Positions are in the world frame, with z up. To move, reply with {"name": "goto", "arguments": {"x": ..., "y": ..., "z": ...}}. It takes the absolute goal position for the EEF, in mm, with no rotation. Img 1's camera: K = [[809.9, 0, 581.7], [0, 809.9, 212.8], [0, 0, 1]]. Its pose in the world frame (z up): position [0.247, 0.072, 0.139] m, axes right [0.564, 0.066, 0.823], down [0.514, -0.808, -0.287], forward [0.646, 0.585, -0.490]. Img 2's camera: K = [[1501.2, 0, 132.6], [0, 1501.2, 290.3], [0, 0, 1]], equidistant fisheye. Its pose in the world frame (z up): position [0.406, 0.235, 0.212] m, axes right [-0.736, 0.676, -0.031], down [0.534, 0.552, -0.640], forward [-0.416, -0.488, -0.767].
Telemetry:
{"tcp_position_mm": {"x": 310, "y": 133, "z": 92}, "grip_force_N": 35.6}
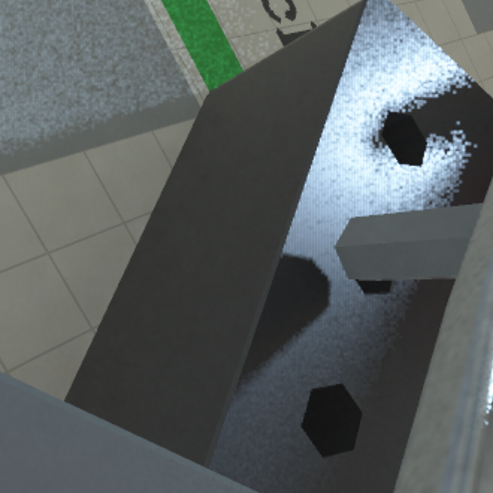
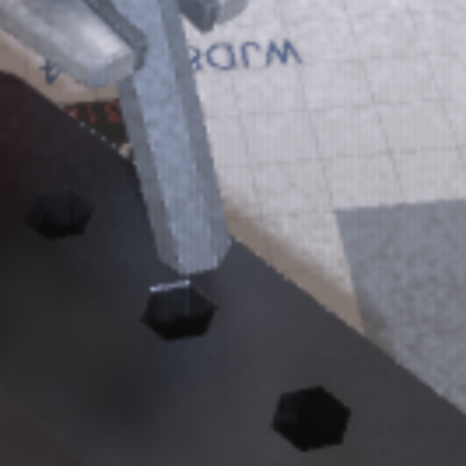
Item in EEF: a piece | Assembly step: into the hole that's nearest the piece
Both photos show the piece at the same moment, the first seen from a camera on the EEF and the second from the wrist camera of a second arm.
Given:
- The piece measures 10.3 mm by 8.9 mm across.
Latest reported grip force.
35.6 N
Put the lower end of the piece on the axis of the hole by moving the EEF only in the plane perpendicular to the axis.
{"name": "goto", "arguments": {"x": 316, "y": 136, "z": 92}}
